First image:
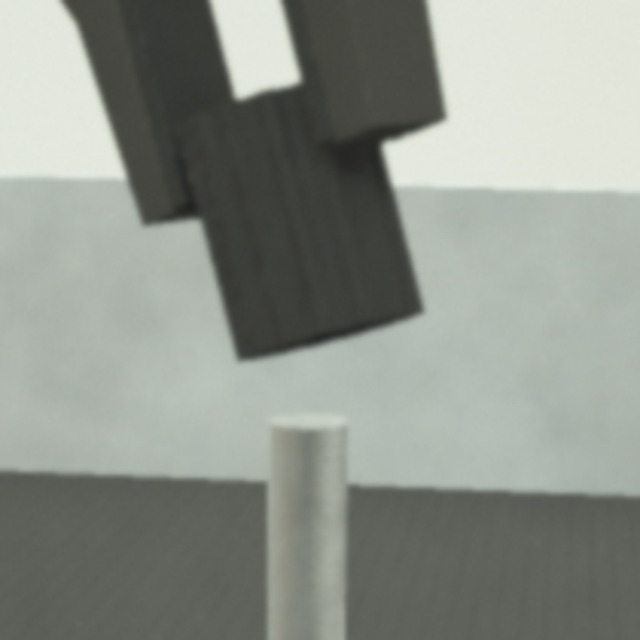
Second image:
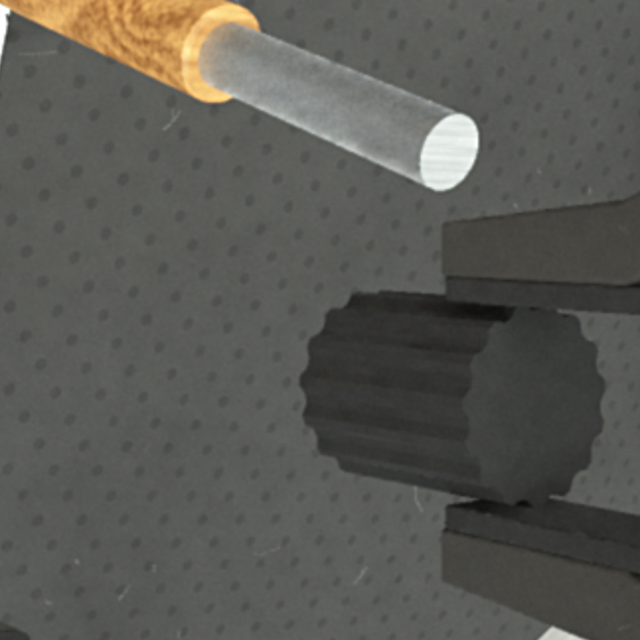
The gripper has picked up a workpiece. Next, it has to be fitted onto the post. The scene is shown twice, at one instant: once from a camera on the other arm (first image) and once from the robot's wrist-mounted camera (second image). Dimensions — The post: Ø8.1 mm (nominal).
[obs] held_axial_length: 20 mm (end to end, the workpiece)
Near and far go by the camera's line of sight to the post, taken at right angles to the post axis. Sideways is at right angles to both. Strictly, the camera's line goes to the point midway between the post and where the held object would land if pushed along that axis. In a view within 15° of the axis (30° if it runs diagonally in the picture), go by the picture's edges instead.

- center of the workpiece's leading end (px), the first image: [331, 337]
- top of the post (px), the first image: [308, 420]
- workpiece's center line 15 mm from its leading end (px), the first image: [287, 169]
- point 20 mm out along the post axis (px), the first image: [310, 220]
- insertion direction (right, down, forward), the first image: [-0.02, 0.96, 0.28]
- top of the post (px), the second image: [449, 152]
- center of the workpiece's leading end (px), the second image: [371, 382]
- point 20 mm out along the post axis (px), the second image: [601, 218]
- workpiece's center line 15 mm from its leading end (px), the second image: [488, 398]
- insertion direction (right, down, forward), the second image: [-0.60, -0.32, 0.73]
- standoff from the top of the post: 11.9 mm
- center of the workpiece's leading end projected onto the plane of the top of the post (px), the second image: [289, 333]
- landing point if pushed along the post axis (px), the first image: [329, 470]
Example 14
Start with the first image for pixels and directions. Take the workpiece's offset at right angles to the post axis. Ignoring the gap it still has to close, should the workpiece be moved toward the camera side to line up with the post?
No
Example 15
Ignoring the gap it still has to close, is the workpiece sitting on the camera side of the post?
Yes
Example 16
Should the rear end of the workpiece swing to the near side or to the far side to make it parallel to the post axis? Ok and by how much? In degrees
near side, 12°
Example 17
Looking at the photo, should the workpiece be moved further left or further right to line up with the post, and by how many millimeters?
Further left, 2.1 mm
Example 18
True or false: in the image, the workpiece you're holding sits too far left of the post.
False
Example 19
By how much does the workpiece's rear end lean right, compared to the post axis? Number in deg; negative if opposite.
-15
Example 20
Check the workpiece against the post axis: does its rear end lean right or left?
left
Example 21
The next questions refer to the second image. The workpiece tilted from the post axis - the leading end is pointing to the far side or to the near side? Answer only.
far side
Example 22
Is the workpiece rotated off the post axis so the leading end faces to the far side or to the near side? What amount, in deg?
far side, 9°
